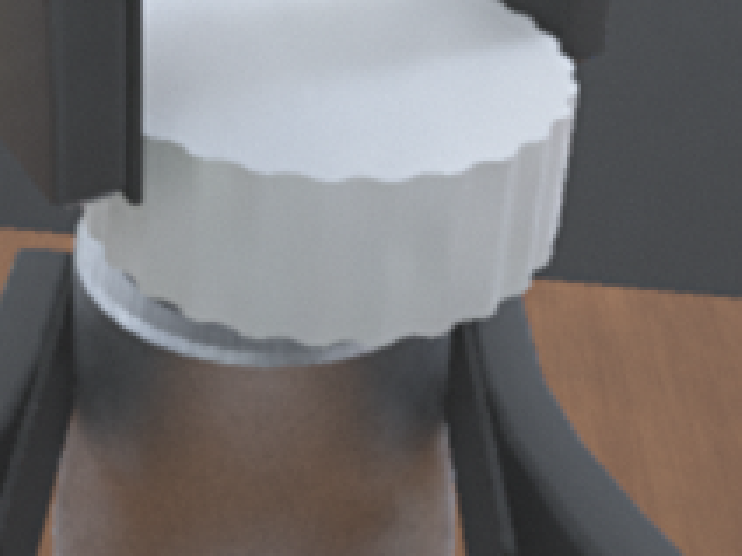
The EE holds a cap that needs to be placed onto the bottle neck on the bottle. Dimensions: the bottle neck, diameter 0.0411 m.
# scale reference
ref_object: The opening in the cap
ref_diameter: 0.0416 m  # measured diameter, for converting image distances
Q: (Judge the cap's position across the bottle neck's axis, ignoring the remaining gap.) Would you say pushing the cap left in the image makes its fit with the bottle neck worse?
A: No
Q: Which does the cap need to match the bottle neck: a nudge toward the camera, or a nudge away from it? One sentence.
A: It needs a nudge away from the camera.
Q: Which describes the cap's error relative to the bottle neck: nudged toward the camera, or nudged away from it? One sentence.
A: It's nudged toward the camera.
